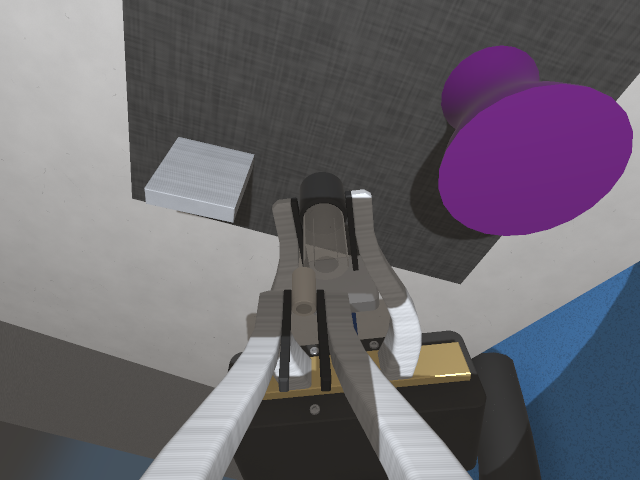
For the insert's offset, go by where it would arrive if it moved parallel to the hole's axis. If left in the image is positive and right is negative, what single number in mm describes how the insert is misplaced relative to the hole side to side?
+8 mm
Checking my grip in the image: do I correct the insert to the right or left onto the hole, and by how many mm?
Right, 8 mm
